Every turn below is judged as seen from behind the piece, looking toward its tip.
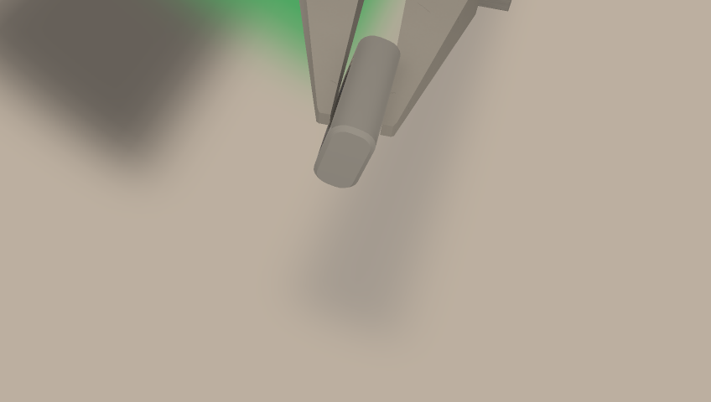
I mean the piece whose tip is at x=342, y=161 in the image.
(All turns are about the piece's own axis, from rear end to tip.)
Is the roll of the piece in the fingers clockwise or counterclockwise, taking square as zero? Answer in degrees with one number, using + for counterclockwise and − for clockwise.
12
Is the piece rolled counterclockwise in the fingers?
Yes
